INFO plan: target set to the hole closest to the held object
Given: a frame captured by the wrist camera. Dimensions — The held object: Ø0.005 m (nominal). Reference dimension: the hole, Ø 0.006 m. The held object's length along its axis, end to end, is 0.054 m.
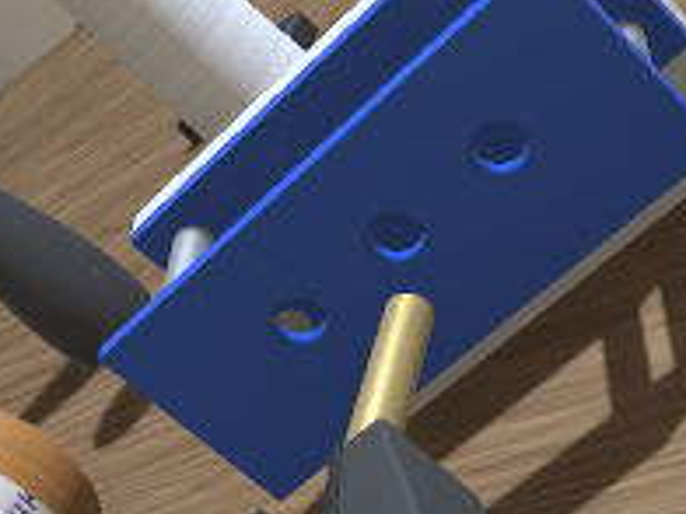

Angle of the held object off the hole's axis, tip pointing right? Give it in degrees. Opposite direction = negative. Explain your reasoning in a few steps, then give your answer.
Tip at x=410, y=313
10 mm back along its center line: x=391, y=377
If it were straight, that would be at x=408, y=368
The difference has a component of 17.0 px left
At about 10.55 px/mm, that's 17.0 / 10.55 = 1.6 mm
Its back end leans asin(1.6 / 10) = 9° that way, so its tip points right
So: 9
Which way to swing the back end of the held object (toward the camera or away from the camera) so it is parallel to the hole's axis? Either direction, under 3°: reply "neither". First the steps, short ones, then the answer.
Tip at x=410, y=313
10 mm back along its center line: x=391, y=377
If it were straight, that would be at x=408, y=368
The difference has a component of 10.2 px away from the camera
At about 8.84 px/mm, that's 10.2 / 8.84 = 1.2 mm
Its back end leans asin(1.2 / 10) = 7° that way, so its tip points toward the camera
So: Toward
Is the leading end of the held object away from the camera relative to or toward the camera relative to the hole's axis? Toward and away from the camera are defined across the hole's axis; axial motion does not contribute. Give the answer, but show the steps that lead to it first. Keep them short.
Tip at x=410, y=313, hole at x=396, y=239
Gap along the axis ≈ 11.7 mm
Pushed straight in, it lands at x=411, y=254
Its miss has a component of 14.7 px away from the camera
Scale that way ≈ 8.49 px/mm
Offset = 14.7 / 8.49 = 1.7 mm
So: Away
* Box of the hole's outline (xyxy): [367, 213, 424, 264]
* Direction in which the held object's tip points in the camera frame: [0.16, -0.70, 0.70]
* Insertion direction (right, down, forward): [0.00, -0.62, 0.78]
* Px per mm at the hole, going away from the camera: 8.5
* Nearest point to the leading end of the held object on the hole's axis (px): x=394, y=297
